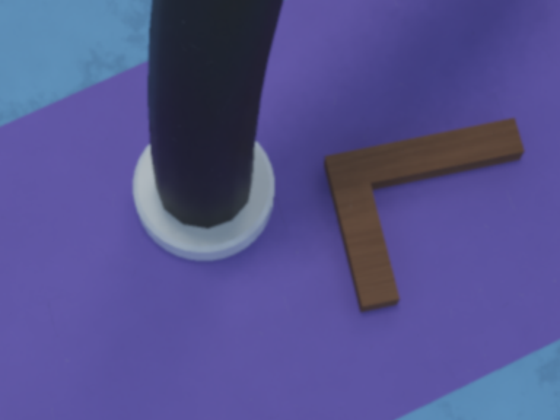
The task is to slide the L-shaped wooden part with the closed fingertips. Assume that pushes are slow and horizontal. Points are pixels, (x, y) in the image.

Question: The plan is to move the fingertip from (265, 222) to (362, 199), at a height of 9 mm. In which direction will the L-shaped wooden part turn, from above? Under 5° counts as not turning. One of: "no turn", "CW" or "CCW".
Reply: no turn
